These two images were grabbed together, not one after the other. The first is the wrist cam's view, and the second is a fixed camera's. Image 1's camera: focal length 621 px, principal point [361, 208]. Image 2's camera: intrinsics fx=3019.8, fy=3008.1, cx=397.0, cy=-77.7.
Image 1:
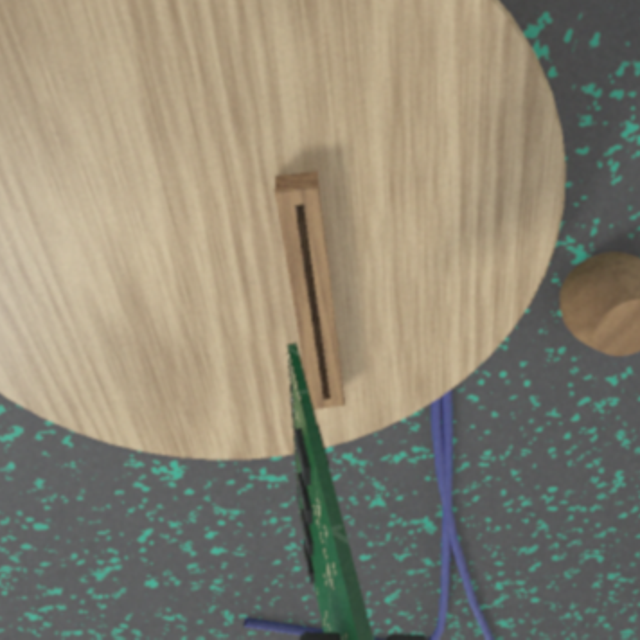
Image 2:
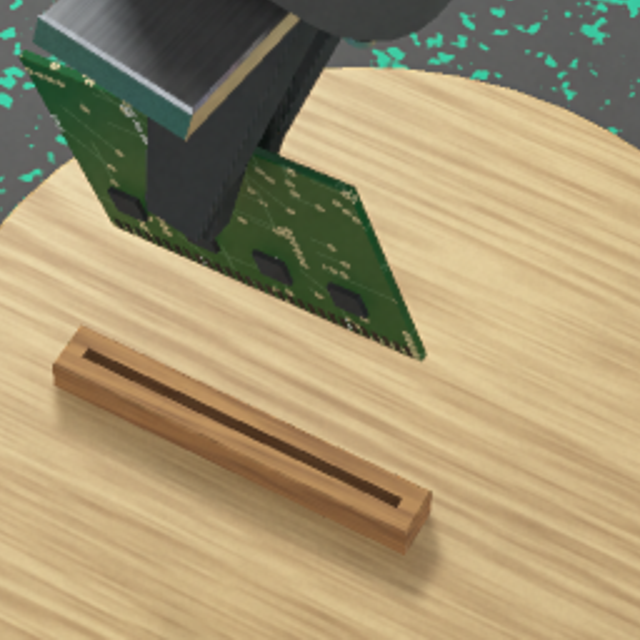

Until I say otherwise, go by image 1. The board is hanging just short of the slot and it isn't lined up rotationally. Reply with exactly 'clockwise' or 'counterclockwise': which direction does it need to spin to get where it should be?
counterclockwise

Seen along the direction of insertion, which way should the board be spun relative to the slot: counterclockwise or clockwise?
It should be spun counterclockwise.

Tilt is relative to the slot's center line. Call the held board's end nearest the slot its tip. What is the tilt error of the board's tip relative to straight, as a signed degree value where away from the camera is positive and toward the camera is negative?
-10°

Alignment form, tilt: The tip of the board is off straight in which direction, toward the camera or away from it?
The tip is off straight by 10° toward the camera.

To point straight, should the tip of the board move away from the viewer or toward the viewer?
away

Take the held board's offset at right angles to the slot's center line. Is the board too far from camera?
No

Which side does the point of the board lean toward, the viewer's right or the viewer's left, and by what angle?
The viewer's left, 10°

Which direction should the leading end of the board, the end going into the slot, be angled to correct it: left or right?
right

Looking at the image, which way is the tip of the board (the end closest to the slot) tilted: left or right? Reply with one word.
left

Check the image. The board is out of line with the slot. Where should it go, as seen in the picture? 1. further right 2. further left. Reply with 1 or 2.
1

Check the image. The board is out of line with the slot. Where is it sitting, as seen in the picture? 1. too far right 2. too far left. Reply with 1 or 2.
2
